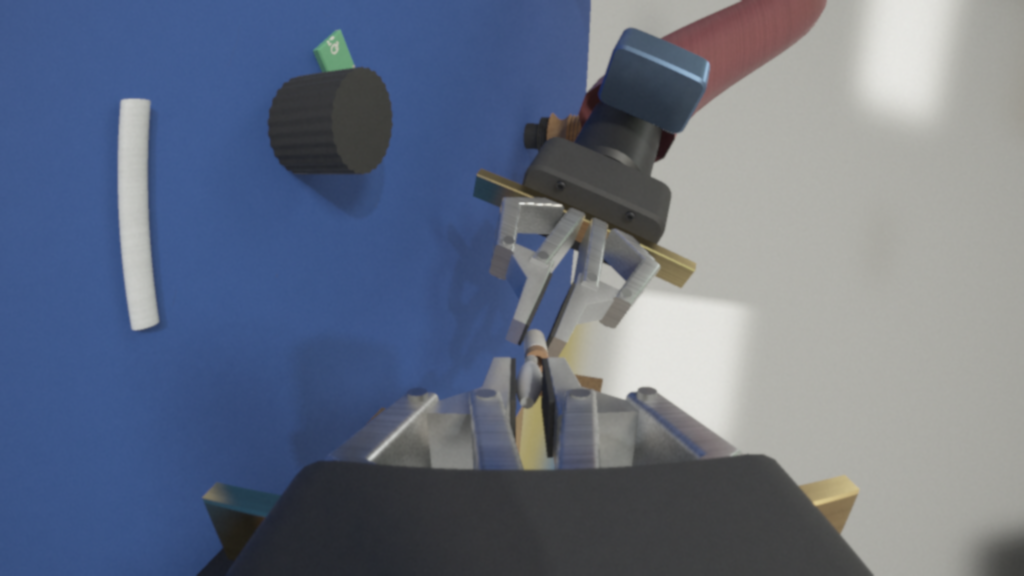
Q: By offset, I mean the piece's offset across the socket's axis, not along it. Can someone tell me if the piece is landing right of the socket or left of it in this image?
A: It's landing left of it.
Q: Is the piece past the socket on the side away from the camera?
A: No
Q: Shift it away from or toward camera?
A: Away
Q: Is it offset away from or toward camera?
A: Toward
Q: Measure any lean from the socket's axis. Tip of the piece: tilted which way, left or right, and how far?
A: 4° to the right
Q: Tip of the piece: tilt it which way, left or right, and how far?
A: 4° to the left
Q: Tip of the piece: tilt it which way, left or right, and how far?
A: 4° to the left
